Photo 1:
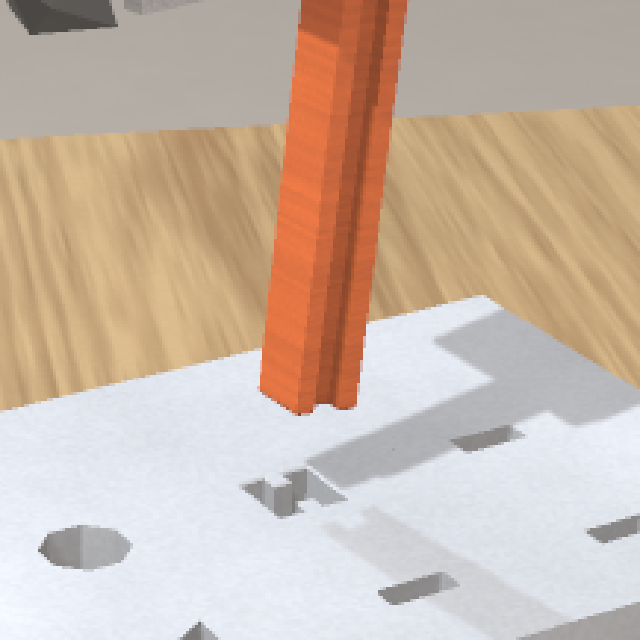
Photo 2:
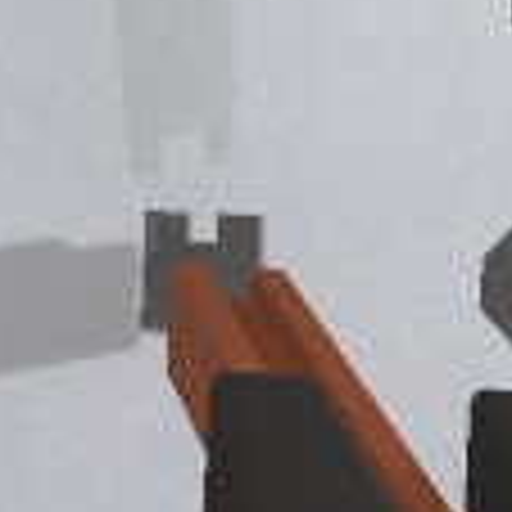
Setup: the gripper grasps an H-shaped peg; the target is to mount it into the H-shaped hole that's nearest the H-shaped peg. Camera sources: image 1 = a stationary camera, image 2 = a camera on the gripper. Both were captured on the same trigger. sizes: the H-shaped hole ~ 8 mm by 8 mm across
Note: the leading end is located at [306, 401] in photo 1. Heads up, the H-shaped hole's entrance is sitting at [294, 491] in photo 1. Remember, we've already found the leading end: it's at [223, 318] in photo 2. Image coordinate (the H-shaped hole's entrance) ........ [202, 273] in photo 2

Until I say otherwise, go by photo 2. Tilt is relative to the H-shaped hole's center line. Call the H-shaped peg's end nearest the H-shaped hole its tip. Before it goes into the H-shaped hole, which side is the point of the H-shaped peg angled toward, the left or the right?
It's angled toward the right.

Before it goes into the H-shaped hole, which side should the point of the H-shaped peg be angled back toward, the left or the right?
It should be angled back toward the left.
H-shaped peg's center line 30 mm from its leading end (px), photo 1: [342, 101]
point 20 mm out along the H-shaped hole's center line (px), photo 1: [300, 308]
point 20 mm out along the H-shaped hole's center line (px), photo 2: [303, 356]
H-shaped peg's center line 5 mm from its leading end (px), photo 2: [238, 343]
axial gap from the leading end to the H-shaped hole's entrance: 9.4 mm
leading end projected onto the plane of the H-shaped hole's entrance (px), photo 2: [180, 281]
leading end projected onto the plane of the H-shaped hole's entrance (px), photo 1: [303, 485]

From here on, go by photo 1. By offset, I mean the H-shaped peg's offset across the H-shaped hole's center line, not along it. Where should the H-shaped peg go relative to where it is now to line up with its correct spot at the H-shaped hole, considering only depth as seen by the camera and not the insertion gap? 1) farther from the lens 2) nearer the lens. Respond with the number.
2

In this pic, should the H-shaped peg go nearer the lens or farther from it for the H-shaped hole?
Nearer
